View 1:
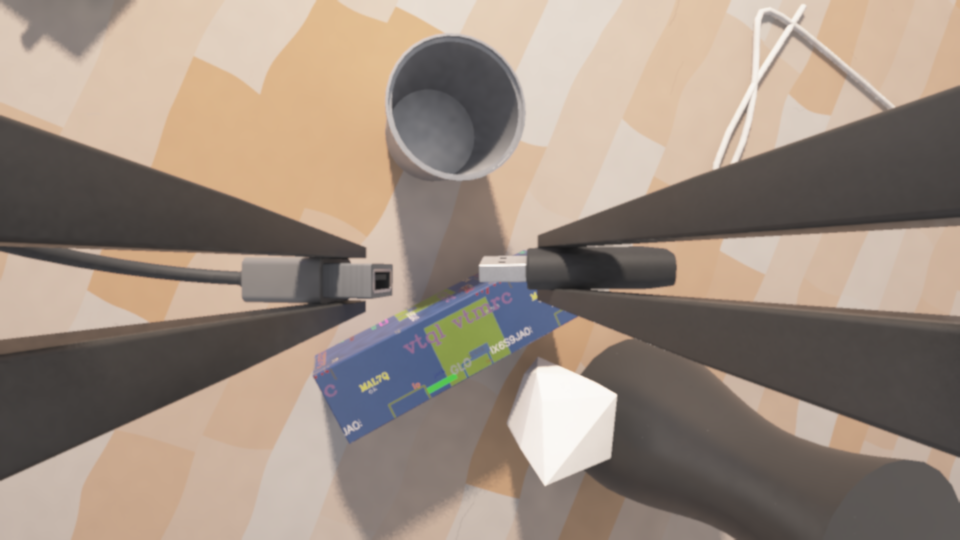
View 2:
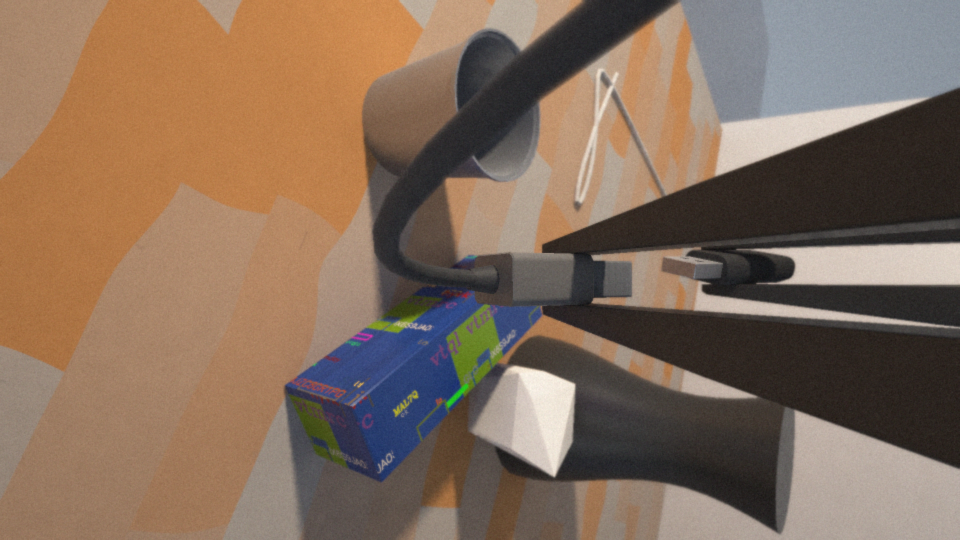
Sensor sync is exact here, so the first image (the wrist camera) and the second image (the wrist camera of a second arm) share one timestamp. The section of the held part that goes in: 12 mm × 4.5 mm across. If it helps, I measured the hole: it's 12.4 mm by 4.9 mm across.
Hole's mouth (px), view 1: (382, 280)
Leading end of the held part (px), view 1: (481, 268)
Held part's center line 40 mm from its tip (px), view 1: (637, 266)
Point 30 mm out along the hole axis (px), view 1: (493, 281)
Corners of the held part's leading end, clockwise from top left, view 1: (483, 256), (483, 272), (479, 282), (478, 265)
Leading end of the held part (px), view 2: (677, 267)
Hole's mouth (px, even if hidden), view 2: (609, 279)
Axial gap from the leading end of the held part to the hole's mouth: 26.6 mm
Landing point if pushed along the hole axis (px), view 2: (605, 266)
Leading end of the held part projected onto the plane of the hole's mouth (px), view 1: (384, 268)
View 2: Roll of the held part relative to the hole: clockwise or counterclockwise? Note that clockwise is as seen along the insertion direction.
Counterclockwise
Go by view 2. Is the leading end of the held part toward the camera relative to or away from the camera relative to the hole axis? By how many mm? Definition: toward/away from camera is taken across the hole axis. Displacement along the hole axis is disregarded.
Away, 1.5 mm
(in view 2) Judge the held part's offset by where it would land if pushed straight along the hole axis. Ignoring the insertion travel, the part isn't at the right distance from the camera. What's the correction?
Bring it closer to the camera.
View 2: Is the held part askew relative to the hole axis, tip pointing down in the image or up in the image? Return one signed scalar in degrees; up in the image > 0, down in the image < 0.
-1
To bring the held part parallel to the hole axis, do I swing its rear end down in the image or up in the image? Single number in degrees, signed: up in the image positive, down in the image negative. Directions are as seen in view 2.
-1
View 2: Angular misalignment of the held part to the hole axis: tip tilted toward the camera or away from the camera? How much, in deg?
Toward, 3°
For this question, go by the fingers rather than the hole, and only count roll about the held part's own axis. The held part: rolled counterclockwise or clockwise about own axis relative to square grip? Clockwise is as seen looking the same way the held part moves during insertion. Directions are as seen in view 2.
Counterclockwise
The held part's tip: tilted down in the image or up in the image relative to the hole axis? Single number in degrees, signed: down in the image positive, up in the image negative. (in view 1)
1
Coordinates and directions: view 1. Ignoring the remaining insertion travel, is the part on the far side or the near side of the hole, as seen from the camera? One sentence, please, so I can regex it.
It is on the far side.
